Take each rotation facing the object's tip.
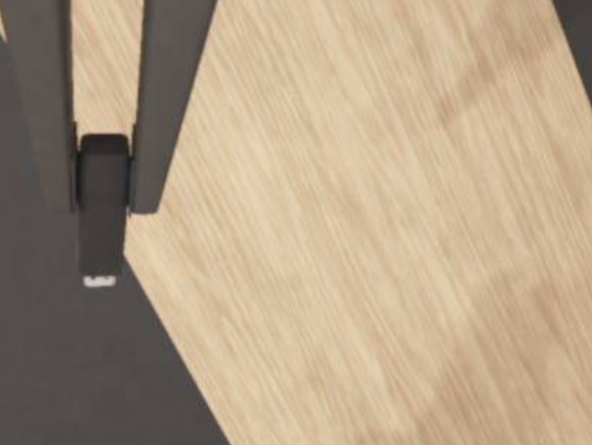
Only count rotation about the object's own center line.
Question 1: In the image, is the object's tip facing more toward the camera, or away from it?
away
